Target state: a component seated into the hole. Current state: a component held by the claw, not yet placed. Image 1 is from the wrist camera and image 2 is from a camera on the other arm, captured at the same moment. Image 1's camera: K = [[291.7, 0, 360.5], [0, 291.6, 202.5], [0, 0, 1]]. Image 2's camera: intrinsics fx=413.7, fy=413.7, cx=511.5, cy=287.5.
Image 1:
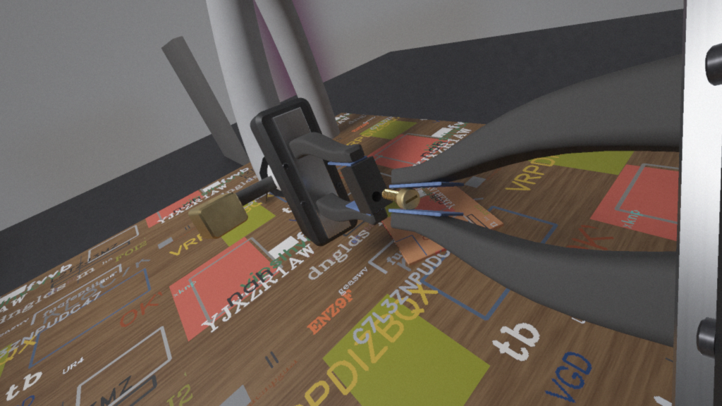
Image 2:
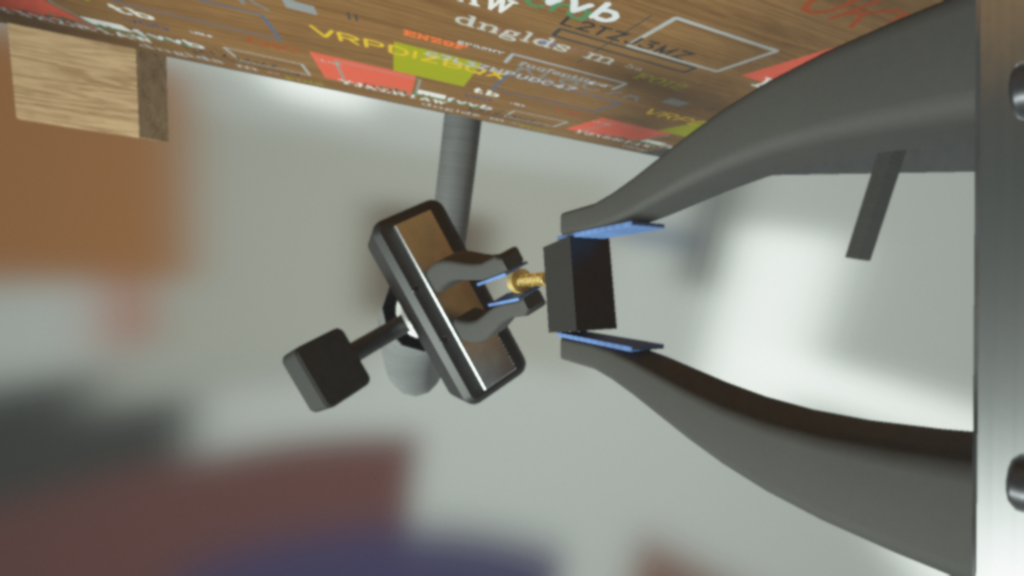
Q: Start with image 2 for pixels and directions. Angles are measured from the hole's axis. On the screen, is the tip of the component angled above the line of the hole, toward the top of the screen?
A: No
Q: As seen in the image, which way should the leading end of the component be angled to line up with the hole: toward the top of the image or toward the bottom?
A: top
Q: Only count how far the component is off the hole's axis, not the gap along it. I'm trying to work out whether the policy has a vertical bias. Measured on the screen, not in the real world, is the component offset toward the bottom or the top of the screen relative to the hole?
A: Bottom
